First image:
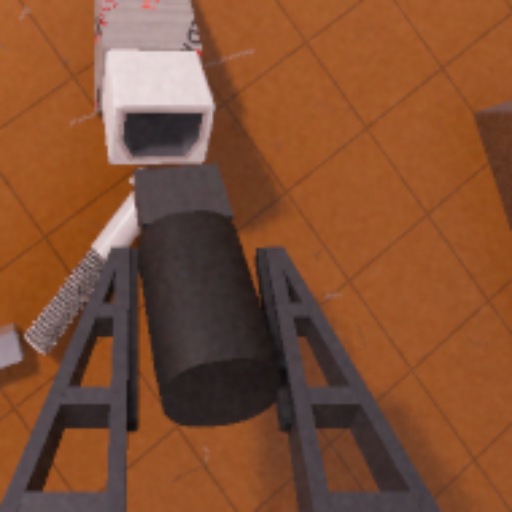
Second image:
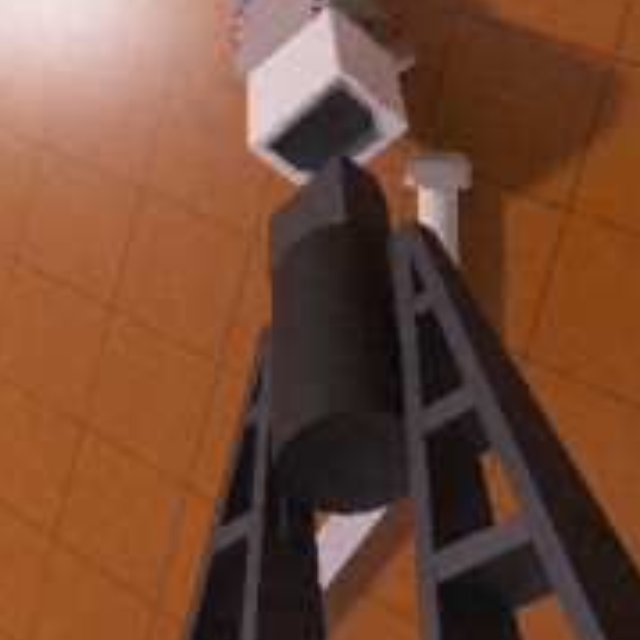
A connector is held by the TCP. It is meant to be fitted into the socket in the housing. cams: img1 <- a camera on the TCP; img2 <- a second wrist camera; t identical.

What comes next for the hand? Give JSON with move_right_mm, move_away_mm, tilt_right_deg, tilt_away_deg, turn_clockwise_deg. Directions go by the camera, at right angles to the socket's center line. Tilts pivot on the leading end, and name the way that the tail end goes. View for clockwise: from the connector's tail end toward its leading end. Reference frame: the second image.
{"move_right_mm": 0.6, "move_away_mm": 0.8, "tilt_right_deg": 2, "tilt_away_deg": 1, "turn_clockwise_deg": 5}
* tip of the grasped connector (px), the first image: [174, 188]
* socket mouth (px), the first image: [161, 135]
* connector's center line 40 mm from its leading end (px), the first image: [215, 365]
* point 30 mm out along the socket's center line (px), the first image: [184, 238]
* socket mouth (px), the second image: [328, 137]
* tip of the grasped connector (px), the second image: [332, 203]
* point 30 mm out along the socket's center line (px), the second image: [344, 264]
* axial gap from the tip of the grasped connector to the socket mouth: 17.7 mm
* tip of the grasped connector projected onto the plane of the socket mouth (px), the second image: [324, 134]
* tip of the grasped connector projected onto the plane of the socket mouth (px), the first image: [161, 132]
